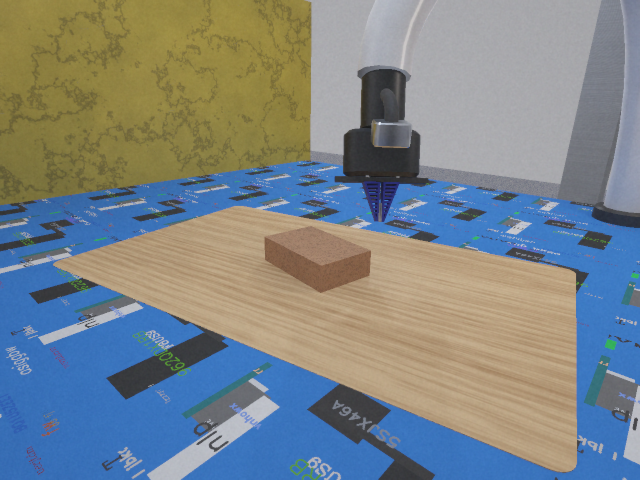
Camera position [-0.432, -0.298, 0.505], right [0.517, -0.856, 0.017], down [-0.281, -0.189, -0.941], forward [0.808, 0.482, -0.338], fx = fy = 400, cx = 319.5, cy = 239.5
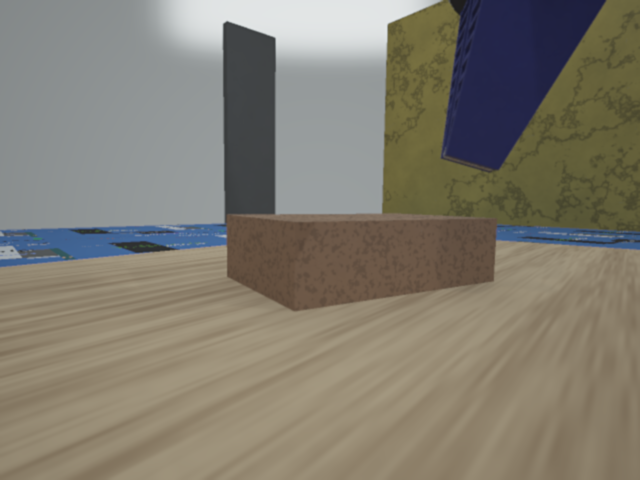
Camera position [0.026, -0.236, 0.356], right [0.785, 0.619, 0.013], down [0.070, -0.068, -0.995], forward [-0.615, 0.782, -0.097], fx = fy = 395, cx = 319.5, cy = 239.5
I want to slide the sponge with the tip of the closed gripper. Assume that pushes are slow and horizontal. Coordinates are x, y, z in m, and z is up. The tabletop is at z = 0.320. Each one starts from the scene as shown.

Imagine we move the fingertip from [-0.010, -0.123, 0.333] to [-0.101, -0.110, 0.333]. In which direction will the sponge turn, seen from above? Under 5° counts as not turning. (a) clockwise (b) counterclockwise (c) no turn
a

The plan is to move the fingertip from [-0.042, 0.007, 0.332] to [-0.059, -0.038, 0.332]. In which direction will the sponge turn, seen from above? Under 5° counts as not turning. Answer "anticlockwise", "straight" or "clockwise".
straight
